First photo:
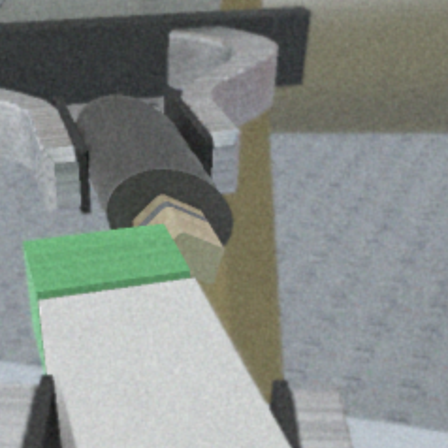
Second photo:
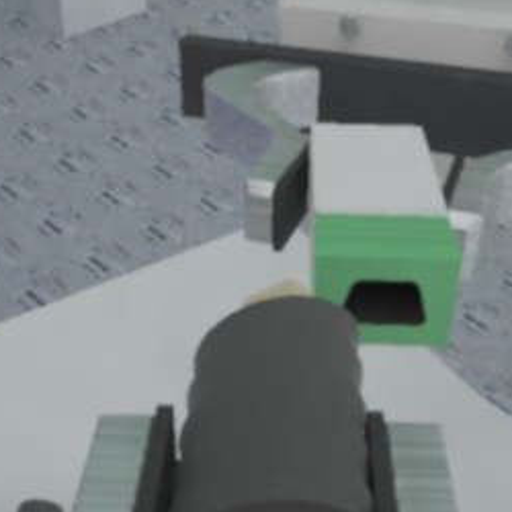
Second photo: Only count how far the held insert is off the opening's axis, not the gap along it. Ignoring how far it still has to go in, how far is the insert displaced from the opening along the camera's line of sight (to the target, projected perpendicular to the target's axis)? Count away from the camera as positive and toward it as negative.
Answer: -1.5 mm
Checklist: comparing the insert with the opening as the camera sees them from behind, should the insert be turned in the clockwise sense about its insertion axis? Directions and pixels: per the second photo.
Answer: Yes
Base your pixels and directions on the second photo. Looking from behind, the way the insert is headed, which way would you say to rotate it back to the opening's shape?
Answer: Clockwise.
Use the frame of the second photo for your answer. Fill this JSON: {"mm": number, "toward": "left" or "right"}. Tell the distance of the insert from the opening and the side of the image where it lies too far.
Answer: {"mm": 13.6, "toward": "left"}
